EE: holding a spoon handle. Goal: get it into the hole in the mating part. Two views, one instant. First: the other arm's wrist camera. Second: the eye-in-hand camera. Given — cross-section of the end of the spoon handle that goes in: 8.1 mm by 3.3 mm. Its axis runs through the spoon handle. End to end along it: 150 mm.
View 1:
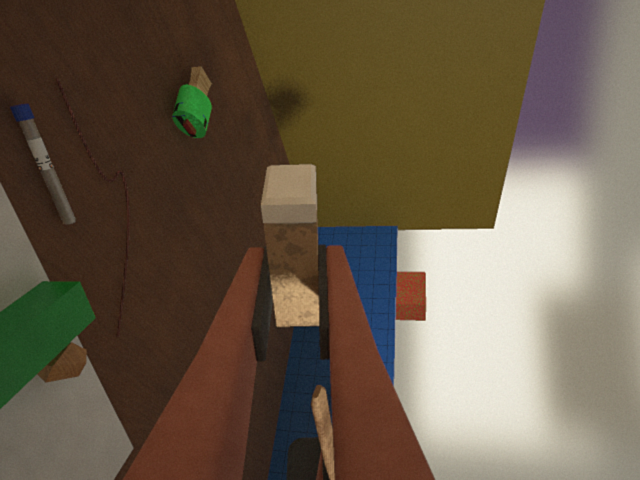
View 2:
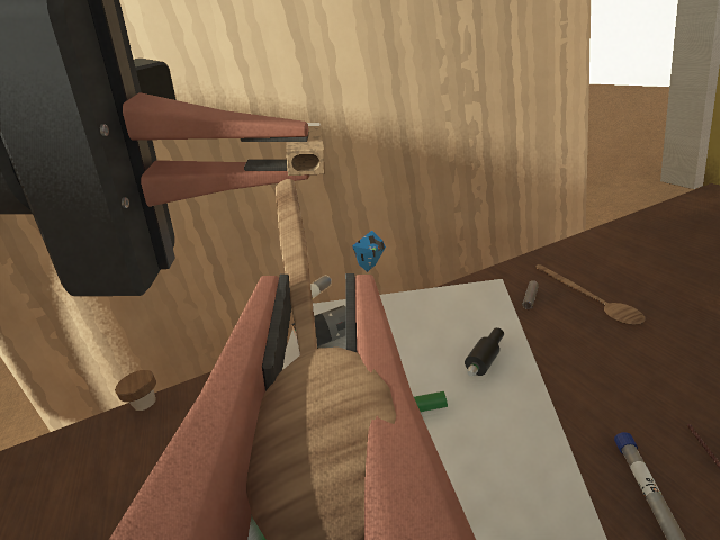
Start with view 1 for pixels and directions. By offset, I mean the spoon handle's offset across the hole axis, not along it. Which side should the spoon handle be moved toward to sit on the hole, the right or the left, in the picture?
left
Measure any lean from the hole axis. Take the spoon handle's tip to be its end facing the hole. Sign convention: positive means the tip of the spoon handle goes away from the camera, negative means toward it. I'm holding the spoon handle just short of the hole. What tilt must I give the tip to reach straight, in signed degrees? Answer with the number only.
4
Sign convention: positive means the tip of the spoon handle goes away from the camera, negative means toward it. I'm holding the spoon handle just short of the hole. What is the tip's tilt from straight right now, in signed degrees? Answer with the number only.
-4
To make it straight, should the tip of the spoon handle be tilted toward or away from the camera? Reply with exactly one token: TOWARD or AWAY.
AWAY
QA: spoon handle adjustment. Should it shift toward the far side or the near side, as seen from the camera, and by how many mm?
Far side, 9.1 mm
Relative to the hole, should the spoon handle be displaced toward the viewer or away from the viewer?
Away from the viewer
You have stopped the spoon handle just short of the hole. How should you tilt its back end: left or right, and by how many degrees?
Left, 4°
